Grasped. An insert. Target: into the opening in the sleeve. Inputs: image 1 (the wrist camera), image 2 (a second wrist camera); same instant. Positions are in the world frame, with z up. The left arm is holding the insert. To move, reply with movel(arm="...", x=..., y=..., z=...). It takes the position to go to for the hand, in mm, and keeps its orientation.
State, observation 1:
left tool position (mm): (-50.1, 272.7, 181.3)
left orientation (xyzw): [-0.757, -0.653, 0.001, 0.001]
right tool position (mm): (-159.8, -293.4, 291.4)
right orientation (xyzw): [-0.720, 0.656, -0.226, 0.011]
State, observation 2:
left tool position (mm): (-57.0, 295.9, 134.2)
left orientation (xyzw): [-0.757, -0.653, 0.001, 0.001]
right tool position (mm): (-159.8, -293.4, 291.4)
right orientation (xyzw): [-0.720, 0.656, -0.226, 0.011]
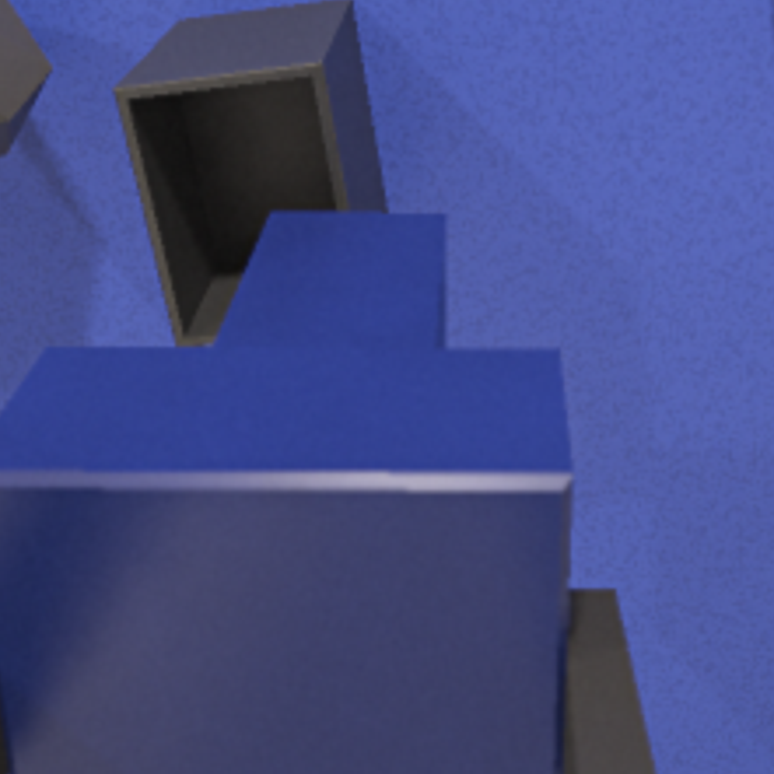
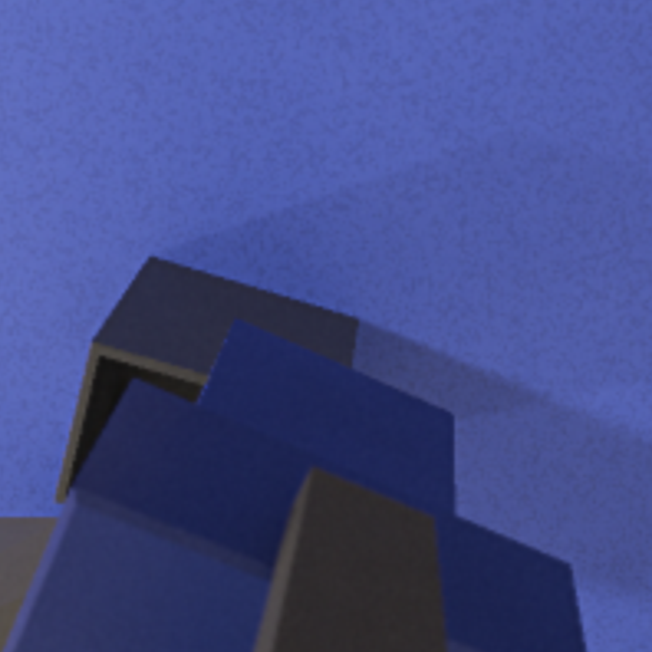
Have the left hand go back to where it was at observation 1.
movel(arm="left", x=-50.1, y=272.7, z=181.3)
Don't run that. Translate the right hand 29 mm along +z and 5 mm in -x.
movel(arm="right", x=-164.8, y=-293.4, z=320.4)
